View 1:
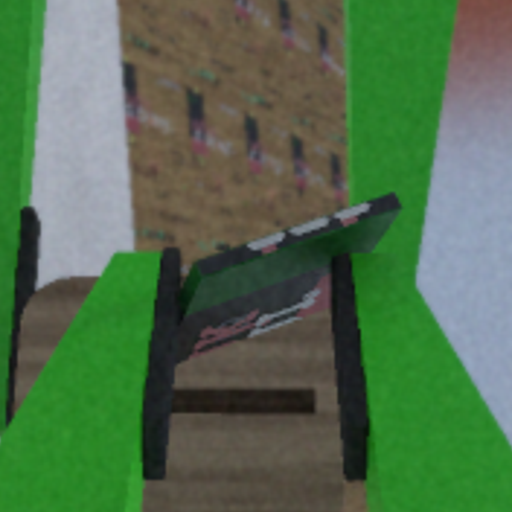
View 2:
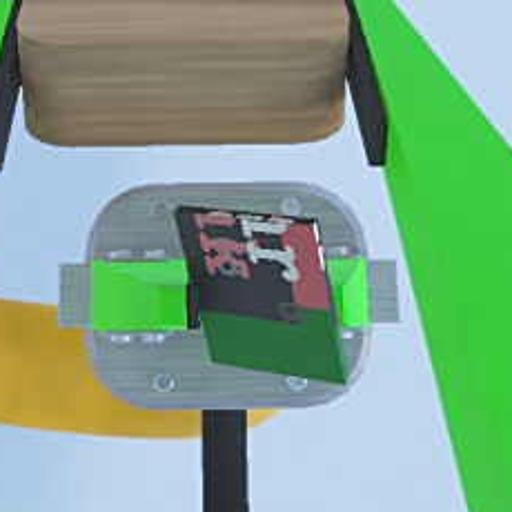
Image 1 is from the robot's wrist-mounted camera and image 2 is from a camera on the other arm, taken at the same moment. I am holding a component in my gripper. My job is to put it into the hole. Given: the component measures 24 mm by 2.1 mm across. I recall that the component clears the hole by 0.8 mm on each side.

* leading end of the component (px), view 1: (244, 330)
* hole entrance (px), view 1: (222, 400)
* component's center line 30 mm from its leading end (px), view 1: (297, 240)
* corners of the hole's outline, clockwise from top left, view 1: (130, 387), (315, 388), (315, 414), (129, 413)
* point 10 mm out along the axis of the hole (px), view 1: (221, 378)
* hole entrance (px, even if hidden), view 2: (223, 80)
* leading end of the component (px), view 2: (243, 215)
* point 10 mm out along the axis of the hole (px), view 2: (223, 137)
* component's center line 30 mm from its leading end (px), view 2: (276, 360)
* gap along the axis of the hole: 23 mm
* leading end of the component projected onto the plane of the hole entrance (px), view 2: (244, 86)
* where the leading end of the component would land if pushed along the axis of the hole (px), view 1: (245, 386)
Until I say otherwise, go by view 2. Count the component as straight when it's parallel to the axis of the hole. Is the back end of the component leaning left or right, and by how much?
Right, 11°
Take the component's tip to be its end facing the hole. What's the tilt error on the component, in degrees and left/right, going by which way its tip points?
11° left
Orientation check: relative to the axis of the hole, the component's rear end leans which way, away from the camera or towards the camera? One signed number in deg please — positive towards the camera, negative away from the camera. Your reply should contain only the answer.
-1
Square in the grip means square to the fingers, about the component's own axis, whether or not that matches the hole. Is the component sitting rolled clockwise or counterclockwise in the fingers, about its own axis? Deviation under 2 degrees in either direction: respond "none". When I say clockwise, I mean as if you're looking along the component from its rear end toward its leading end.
counterclockwise
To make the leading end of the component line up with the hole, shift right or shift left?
left
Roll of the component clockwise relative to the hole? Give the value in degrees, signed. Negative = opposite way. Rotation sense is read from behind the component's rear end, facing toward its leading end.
-24
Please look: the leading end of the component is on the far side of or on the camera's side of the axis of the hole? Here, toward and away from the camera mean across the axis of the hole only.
camera's side
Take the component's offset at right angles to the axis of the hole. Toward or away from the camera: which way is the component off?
Toward the camera
